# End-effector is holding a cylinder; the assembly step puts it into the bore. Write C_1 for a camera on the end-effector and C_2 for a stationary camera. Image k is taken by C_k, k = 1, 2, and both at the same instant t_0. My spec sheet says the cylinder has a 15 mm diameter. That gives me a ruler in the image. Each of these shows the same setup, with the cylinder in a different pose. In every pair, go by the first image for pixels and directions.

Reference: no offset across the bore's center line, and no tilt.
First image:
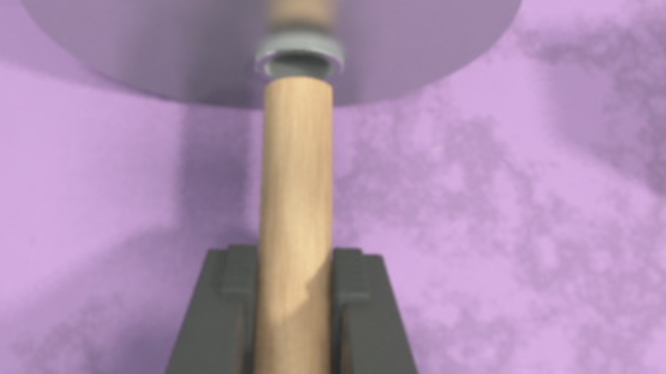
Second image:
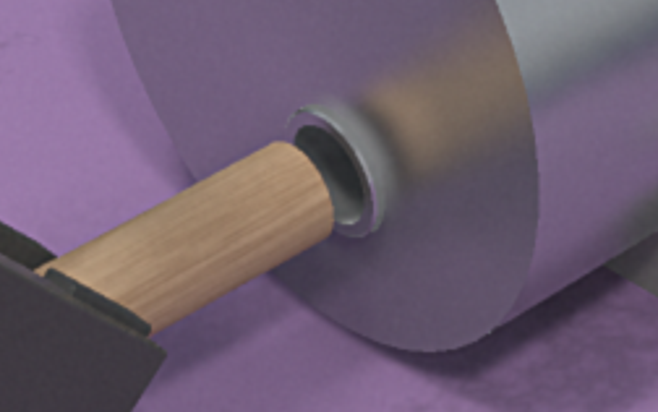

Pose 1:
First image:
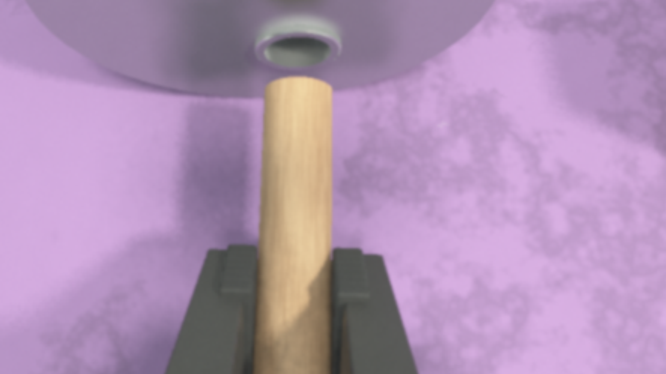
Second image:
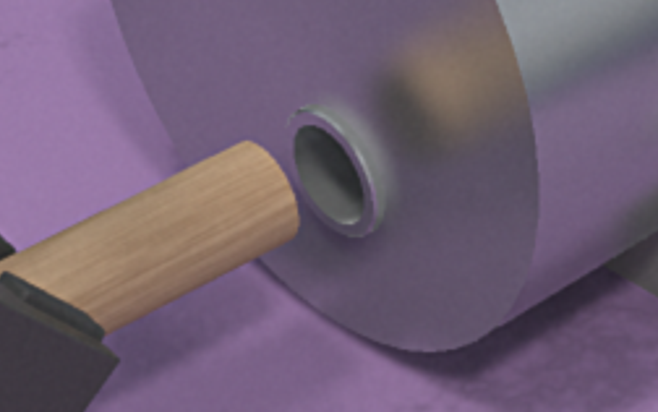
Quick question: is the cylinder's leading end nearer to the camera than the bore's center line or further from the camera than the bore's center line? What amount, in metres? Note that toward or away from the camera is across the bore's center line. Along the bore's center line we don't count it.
0.0028 m nearer
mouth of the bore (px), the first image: (297, 52)
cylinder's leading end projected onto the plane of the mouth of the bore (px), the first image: (297, 46)

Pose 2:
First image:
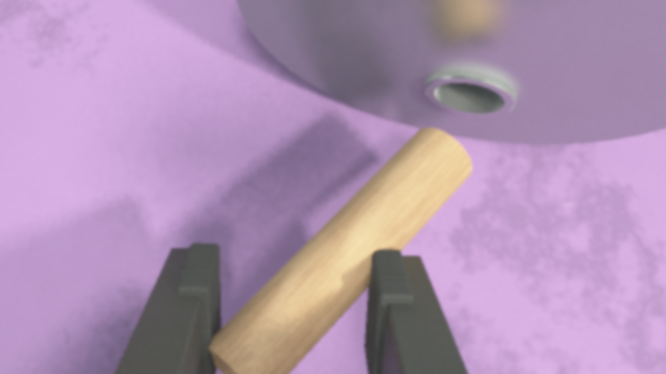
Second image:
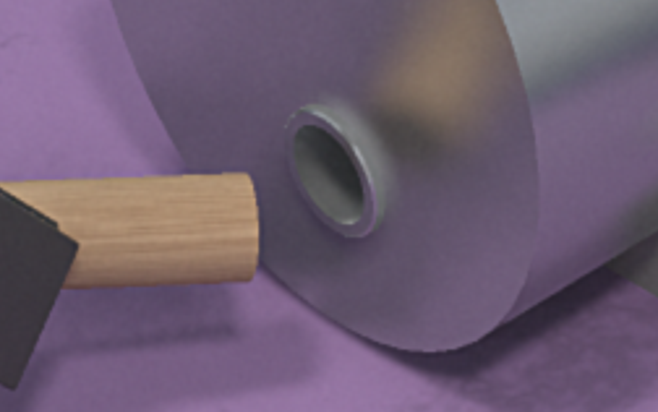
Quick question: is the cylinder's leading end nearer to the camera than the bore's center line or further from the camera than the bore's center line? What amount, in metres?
0.0030 m further
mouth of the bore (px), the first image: (468, 98)
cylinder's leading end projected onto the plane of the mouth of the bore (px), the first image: (454, 101)

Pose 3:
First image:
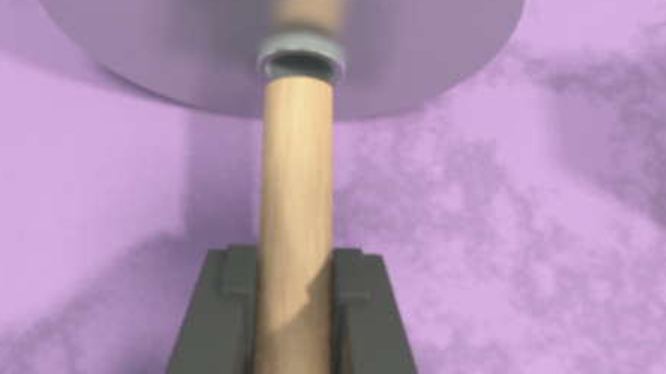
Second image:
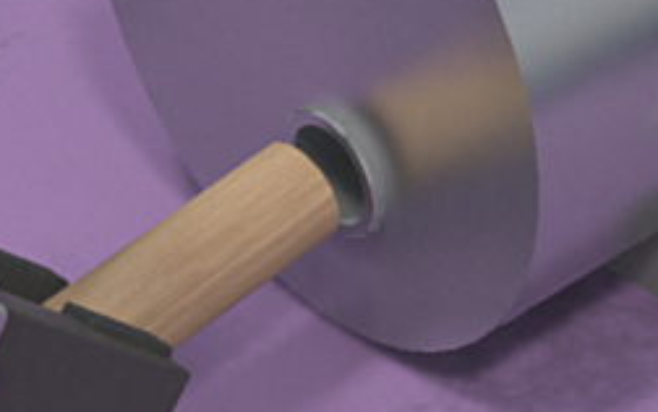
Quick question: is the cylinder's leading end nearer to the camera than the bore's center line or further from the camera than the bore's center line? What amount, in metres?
0.0000 m
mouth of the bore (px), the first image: (300, 72)
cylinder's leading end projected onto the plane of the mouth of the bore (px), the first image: (300, 72)
